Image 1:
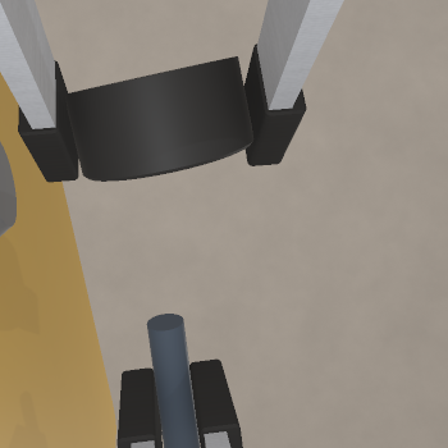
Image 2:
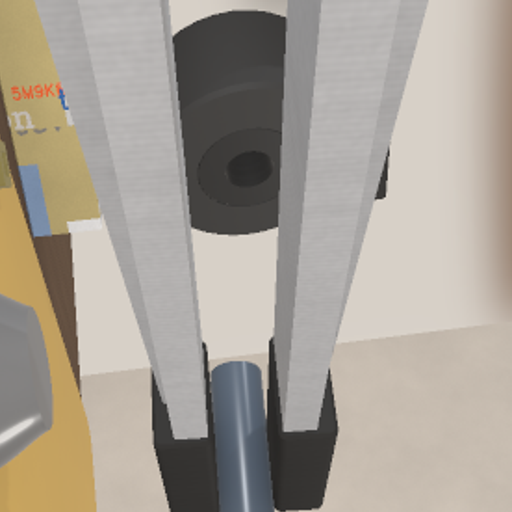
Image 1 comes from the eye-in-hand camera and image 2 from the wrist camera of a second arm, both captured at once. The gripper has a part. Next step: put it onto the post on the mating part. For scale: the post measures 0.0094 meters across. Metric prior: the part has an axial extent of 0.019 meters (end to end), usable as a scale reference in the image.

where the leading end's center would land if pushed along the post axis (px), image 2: (268, 354)
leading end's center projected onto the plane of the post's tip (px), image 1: (190, 329)
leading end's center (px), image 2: (249, 169)
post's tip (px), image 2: (235, 374)

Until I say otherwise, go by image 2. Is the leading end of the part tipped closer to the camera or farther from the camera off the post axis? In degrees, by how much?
0°
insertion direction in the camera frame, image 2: [0.07, 0.91, -0.42]

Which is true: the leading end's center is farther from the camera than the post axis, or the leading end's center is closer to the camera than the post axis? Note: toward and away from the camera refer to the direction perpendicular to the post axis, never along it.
closer

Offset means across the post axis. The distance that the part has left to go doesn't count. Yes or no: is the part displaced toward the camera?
Yes
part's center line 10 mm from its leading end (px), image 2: (241, 132)

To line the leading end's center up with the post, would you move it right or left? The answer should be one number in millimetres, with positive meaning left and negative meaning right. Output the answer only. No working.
6.1

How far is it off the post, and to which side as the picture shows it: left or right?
6.1 mm to the right
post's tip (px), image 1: (165, 321)
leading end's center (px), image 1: (168, 157)
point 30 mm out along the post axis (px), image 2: (225, 242)

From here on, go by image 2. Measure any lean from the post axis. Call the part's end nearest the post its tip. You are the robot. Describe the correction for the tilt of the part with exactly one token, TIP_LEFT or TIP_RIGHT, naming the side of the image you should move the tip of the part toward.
TIP_LEFT
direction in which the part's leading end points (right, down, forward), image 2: [0.15, 0.90, -0.42]
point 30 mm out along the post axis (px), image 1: (149, 206)
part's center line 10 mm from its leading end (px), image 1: (159, 115)

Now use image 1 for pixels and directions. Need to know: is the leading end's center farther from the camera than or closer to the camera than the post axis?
closer

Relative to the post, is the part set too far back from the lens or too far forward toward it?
Too far forward toward the lens, 6.0 mm.
